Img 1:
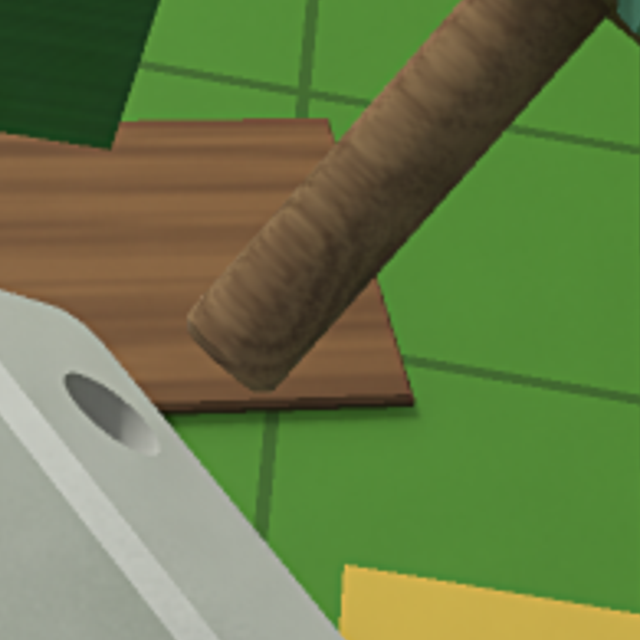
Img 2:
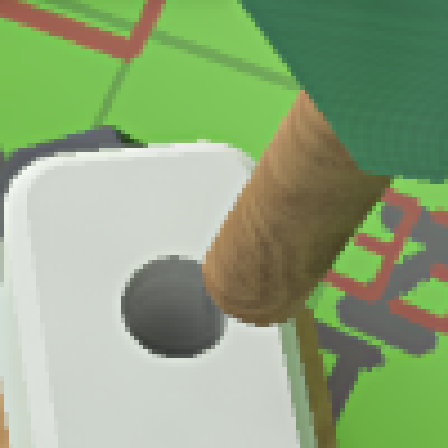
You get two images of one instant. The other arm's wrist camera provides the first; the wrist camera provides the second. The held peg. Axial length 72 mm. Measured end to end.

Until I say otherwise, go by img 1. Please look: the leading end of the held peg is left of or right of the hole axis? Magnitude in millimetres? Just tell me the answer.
4 mm right

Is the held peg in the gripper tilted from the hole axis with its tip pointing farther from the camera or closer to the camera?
closer

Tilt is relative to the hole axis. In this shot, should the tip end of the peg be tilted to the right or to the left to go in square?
It should be tilted to the right.

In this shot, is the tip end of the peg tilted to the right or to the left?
It's tilted to the left.

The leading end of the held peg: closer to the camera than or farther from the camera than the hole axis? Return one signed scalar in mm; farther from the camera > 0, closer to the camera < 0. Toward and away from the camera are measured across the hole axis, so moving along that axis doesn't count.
4

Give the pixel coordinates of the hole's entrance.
(112, 413)

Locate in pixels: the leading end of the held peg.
(222, 361)

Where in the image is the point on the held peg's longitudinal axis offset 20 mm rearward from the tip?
(392, 168)

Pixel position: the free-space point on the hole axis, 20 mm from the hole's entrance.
(271, 221)

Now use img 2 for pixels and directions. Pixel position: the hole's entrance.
(176, 307)

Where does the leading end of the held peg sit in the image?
(252, 281)

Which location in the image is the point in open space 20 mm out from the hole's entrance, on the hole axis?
(204, 213)

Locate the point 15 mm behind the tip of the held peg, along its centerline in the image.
(310, 193)

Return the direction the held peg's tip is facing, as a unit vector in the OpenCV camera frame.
[-0.36, 0.33, 0.87]

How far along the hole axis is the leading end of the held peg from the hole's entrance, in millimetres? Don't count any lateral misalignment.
8 mm

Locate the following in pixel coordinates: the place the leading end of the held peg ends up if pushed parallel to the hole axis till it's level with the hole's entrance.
(239, 315)

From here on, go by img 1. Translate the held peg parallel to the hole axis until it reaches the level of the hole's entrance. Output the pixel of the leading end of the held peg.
(160, 435)
